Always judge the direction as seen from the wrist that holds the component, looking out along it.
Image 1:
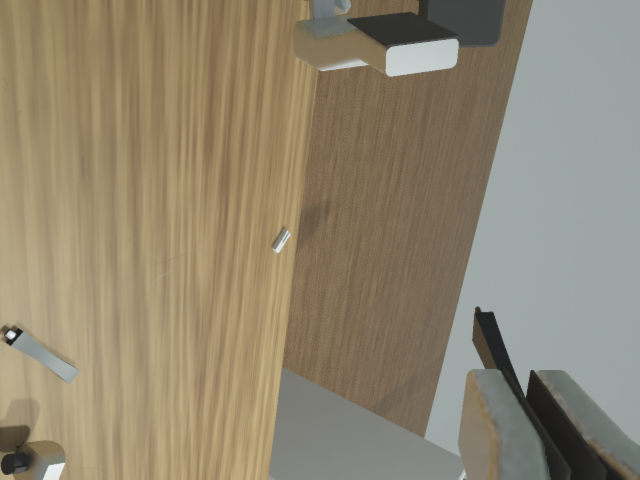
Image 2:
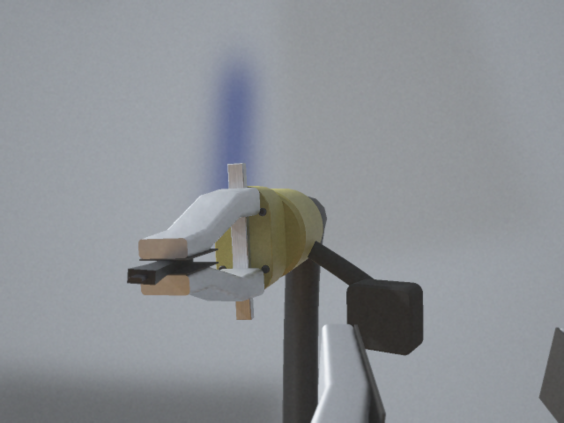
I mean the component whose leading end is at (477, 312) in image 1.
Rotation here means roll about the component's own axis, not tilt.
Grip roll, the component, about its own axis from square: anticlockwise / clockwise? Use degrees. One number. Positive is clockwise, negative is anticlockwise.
-6
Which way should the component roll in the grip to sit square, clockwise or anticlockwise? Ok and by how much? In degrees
Clockwise, 6°
